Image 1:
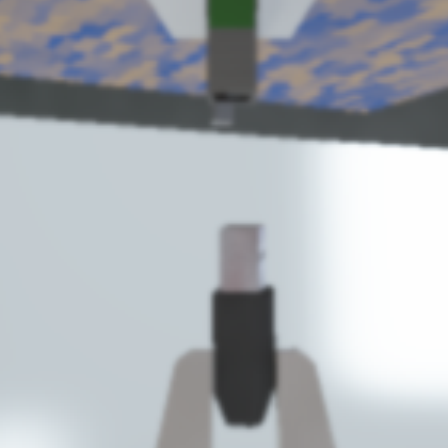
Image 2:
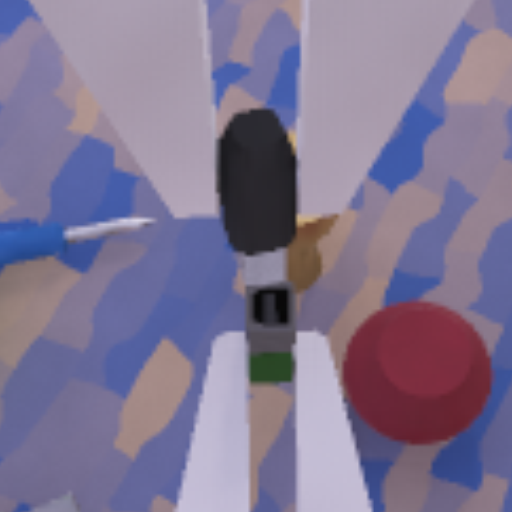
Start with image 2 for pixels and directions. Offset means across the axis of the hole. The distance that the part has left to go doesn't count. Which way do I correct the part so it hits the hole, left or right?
right
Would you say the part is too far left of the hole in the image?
Yes
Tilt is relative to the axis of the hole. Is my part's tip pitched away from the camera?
No.
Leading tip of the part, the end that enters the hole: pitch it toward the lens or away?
Away
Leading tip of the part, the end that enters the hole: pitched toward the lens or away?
Toward the lens
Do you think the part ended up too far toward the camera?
Yes
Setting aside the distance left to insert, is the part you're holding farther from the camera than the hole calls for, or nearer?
Nearer
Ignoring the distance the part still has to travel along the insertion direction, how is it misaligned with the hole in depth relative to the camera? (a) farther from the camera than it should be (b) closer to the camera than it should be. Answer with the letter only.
b
